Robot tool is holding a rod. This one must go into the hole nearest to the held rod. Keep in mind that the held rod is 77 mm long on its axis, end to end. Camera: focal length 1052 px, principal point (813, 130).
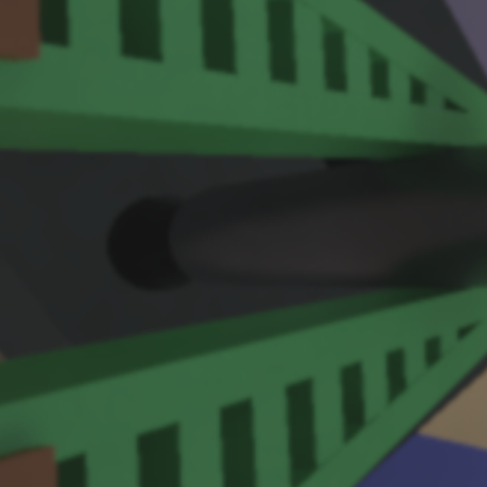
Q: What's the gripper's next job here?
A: It's lined up and straight, so push it straight in.
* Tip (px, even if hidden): (220, 236)
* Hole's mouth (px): (162, 242)
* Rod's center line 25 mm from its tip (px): (303, 229)
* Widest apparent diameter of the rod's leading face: 77 px
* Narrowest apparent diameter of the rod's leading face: 71 px
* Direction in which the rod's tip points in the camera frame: [-0.76, 0.10, 0.64]
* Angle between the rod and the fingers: 57°
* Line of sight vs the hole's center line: 18°
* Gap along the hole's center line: 21.2 mm
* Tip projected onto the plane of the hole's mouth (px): (163, 241)
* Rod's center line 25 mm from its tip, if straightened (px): (303, 229)
